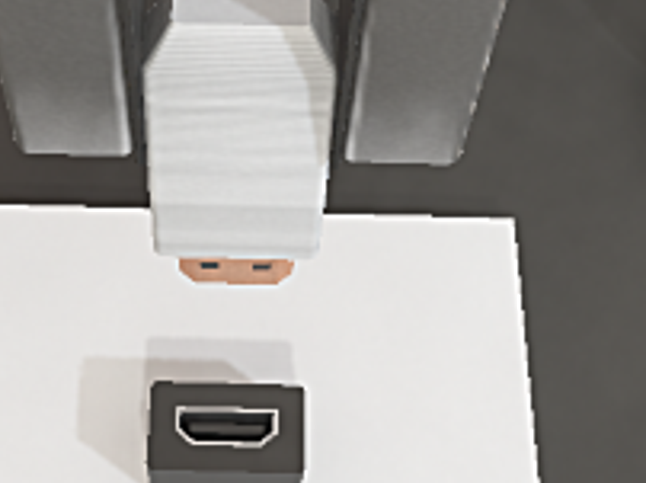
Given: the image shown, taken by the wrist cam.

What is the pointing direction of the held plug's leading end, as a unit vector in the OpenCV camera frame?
[-0.01, 0.59, 0.81]
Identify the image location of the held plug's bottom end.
(235,269)
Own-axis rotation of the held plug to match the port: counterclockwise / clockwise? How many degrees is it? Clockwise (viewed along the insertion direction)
0°
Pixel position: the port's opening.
(226,426)
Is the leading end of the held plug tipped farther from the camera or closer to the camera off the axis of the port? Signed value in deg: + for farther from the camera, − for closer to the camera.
-5
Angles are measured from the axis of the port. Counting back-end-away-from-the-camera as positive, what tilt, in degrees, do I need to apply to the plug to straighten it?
-5 degrees
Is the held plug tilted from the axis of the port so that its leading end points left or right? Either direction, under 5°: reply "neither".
neither
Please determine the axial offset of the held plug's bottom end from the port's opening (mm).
46.3
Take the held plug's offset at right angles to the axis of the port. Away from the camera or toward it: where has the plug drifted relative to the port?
Away from it
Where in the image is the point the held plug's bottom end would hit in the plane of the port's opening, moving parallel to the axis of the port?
(232,410)
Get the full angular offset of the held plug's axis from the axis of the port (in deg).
5
